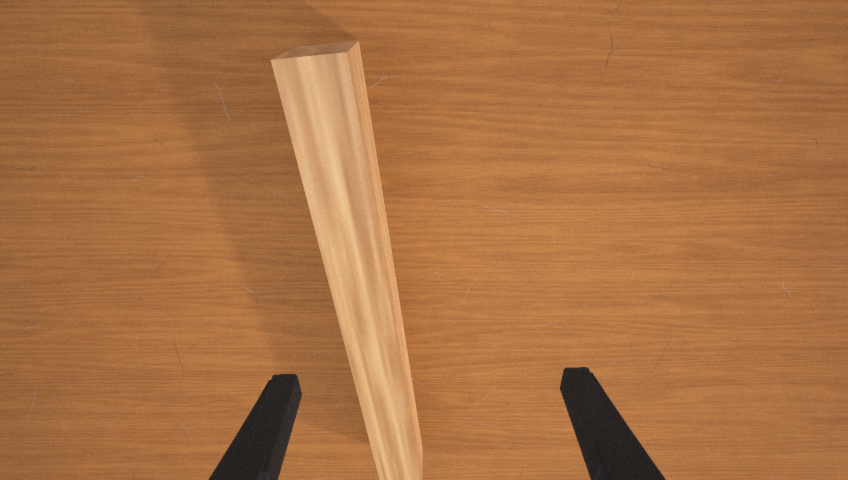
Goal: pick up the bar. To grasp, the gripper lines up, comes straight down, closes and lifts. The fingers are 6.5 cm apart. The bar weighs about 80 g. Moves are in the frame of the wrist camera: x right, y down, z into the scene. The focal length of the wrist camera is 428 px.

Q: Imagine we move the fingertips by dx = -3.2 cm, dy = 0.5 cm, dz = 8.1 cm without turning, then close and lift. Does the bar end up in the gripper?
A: Yes

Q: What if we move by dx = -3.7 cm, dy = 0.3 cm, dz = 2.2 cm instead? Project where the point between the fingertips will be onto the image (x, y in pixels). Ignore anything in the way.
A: (304, 367)

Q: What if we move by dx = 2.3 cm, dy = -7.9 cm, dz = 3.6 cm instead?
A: (498, 109)

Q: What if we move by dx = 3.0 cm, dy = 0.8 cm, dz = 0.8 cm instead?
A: (542, 399)

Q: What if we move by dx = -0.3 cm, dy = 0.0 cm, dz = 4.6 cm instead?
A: (419, 338)
